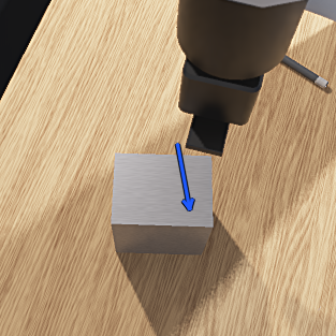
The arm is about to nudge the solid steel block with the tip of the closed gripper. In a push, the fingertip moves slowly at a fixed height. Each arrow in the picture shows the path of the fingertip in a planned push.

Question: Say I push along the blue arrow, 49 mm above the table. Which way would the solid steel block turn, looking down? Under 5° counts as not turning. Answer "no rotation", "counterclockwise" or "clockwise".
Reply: clockwise
